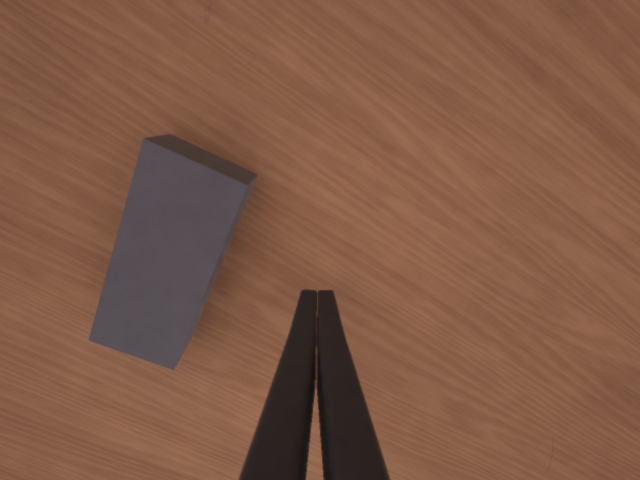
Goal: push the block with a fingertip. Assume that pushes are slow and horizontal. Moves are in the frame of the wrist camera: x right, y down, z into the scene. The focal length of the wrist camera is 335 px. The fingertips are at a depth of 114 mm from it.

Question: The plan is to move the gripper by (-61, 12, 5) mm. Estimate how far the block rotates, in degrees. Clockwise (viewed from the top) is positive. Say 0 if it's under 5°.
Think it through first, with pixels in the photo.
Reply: The push goes from (316, 316) to (145, 348).
In the photo, it goes mostly left.
The center of mass is at (172, 258). Projected to the push's height, it's at (166, 264).
The push's line passes below the center of mass.
Pushing left, below the center of mass, turns it clockwise.
Answer: 25
